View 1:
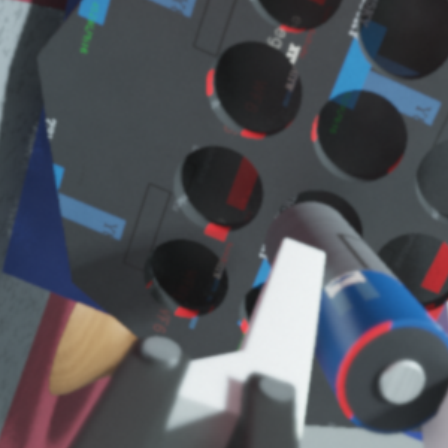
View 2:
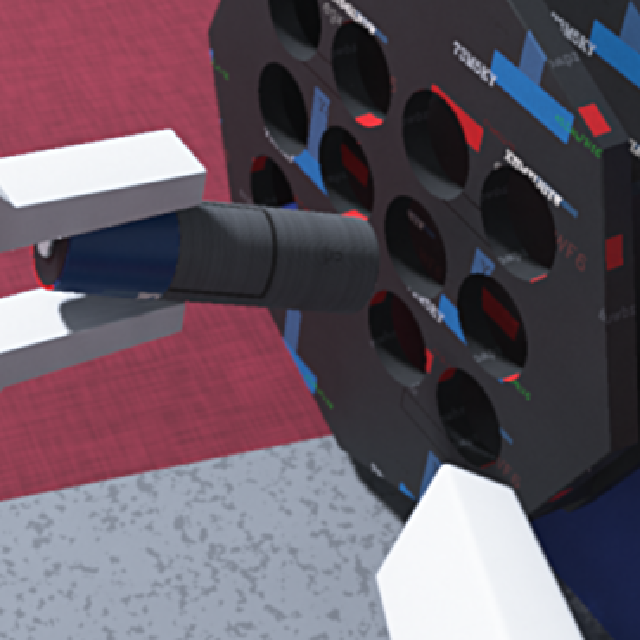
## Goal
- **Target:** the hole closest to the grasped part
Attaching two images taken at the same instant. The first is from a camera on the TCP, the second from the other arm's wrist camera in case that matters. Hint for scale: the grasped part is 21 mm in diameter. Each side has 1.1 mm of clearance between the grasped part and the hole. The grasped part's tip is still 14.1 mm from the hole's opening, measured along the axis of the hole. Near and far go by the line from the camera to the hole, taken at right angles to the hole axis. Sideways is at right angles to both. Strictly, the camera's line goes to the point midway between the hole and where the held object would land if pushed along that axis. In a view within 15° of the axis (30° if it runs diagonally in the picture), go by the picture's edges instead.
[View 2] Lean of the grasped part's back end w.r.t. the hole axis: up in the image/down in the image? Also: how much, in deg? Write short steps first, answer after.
Leading end at (353, 265)
50 mm back along its center line: (142, 246)
If it were straight, that would be at (147, 336)
The difference has a component of 86.2 px up in the image
At about 4.93 px/mm, that's 86.2 / 4.93 = 17.5 mm
Its back end leans asin(17.5 / 50) = 20° that way, so its leading end points down in the image
Final answer: up, 20°
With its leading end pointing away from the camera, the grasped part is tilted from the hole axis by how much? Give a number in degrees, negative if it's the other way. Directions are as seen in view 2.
6
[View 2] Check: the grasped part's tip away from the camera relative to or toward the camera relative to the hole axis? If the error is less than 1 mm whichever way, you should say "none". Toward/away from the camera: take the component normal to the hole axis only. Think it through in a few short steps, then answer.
View 2: leading end at (353, 265), hole at (414, 247)
View 1: leading end at (307, 243), hole at (318, 232)
Let g be the gap along the axis, d the offset away from view 2's camera, and s the offset downward in view 2
s ≈ -0.5 mm
In view 2 it looks 13.5 mm out along the axis: 0.86 g + 0.51 d = 13.5
In view 1 it looks 3.5 mm out along the axis: 0.39 g - 0.65 d + 0.65 s = 3.5
Solving: g = 14.2 mm, d = 2.6 mm
Final answer: away
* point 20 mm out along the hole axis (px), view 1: (306, 263)
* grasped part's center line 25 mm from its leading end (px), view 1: (332, 280)
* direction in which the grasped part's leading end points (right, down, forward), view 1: [-0.29, -0.35, 0.89]
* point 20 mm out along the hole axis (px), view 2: (336, 273)
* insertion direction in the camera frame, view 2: [0.89, -0.31, 0.34]
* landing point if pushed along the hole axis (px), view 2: (407, 247)
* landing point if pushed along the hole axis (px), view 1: (315, 223)
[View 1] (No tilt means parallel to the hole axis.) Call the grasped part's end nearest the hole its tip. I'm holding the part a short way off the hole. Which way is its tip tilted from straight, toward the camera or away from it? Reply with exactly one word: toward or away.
away
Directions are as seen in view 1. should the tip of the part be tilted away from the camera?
no
